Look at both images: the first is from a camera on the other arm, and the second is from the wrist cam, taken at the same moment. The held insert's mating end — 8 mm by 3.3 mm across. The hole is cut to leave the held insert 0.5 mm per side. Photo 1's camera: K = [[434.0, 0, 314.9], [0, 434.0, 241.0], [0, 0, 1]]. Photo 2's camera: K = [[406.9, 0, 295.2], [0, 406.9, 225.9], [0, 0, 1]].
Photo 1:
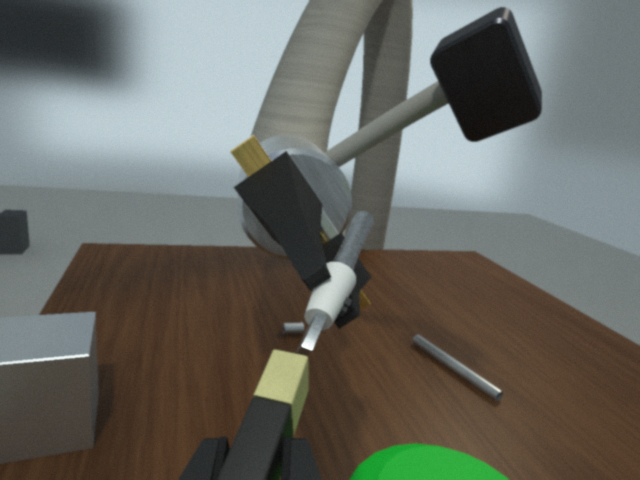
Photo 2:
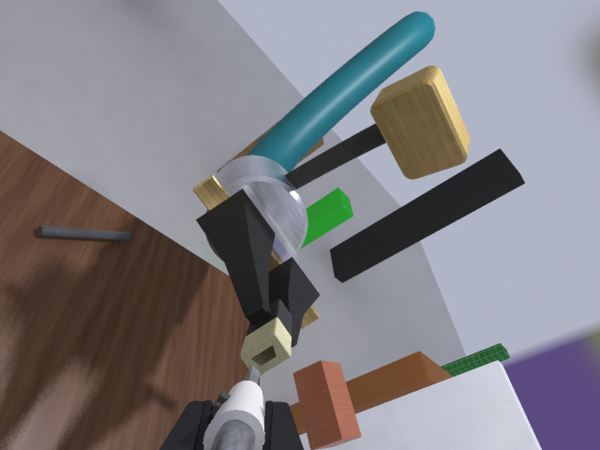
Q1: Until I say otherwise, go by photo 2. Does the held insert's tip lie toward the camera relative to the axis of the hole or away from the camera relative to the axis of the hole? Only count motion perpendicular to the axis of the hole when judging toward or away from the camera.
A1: away

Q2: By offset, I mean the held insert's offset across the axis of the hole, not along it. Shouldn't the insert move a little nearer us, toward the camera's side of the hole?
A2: Yes

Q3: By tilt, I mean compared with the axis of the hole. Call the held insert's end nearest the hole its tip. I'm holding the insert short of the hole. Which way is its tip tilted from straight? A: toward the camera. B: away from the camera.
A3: B

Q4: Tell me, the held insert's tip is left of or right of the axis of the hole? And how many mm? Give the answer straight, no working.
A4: 3.4 mm left

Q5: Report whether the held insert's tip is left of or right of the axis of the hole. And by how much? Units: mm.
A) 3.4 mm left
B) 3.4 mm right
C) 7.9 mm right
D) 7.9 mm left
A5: A

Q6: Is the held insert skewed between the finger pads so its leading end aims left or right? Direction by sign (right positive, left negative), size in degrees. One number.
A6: 0

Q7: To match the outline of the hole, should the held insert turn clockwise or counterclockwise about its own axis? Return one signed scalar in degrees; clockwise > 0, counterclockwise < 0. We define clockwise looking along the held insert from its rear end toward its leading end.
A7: 25

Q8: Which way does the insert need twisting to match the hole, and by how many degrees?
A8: Clockwise, 25°
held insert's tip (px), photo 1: [302, 352]
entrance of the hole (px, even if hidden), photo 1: [291, 369]
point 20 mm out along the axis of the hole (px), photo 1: [309, 321]
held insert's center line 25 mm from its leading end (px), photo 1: [327, 298]
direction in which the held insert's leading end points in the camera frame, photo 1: [-0.34, 0.59, -0.73]
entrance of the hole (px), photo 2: [265, 356]
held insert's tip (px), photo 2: [251, 377]
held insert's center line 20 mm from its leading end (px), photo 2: [243, 407]
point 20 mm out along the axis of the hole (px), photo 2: [260, 387]
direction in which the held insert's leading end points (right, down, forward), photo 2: [0.00, -0.05, 1.00]
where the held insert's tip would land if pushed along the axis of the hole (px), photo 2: [254, 362]
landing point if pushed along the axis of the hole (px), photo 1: [293, 379]
